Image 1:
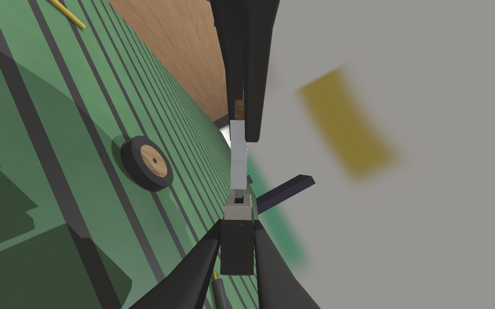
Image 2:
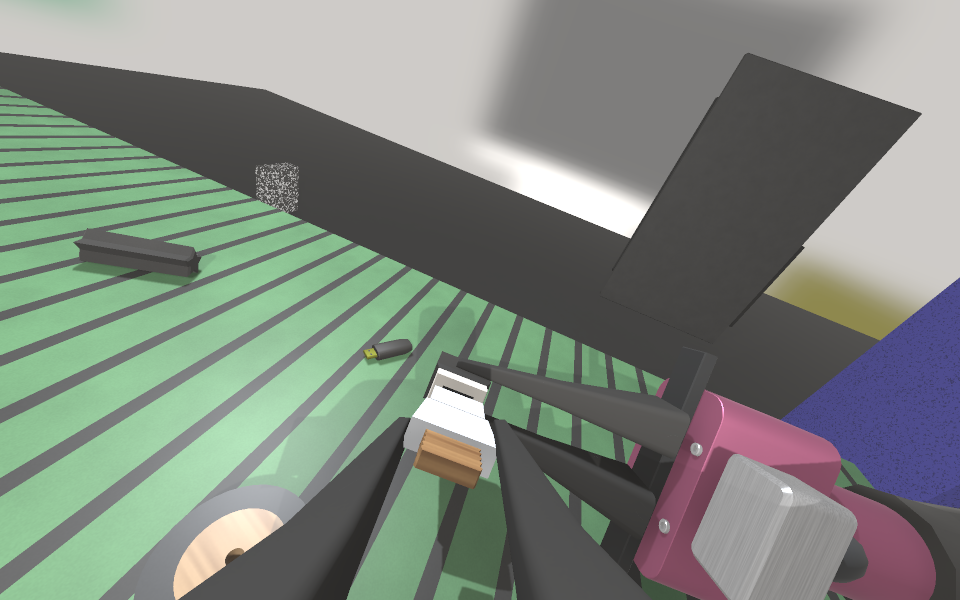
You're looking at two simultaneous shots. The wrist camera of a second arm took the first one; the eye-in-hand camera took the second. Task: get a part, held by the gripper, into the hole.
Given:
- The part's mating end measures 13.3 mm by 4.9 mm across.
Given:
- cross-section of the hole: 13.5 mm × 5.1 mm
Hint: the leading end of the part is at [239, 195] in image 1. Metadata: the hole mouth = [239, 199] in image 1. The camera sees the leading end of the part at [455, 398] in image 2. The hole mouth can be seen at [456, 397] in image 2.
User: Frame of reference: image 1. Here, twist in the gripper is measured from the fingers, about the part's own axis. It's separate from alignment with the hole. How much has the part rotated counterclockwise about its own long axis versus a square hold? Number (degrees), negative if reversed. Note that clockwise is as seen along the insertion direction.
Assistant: -20
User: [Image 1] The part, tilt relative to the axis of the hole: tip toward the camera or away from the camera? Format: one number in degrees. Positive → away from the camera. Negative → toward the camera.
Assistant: 0
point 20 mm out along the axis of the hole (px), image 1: [239, 164]
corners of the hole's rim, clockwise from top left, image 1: [235, 195], [243, 195], [243, 203], [233, 203]
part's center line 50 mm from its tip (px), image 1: [240, 106]
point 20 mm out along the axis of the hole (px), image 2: [453, 416]
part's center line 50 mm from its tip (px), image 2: [448, 466]
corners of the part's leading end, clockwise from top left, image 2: [445, 389], [469, 399], [466, 407], [442, 398]
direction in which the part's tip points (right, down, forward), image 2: [-0.04, -0.03, 1.00]
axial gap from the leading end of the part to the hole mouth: 2 mm
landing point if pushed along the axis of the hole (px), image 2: [456, 397]
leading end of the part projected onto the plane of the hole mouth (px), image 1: [239, 199]
